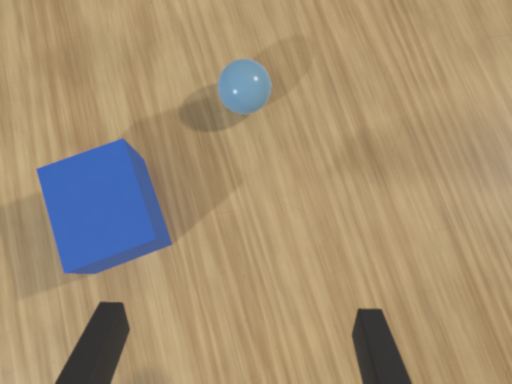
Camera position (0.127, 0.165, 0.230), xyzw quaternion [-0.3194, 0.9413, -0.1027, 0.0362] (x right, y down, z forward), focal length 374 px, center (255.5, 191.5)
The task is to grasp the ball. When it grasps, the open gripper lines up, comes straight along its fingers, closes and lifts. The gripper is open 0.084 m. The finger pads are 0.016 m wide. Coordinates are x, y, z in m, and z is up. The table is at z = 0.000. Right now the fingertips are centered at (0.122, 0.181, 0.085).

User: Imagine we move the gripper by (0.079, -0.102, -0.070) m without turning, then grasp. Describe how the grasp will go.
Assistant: It's held firmly, and lifts cleanly.

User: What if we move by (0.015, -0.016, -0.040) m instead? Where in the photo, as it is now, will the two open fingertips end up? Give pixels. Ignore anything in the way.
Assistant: (153, 260) and (326, 264)

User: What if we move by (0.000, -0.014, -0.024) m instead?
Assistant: (166, 284) and (358, 289)

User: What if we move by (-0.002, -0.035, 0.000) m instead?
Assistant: (190, 244) and (408, 249)

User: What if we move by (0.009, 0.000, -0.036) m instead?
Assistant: (139, 296) and (319, 301)

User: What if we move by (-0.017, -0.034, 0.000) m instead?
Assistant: (220, 269) and (442, 275)

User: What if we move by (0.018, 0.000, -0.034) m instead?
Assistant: (121, 284) and (302, 288)

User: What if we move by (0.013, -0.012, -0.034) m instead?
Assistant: (148, 270) and (327, 274)
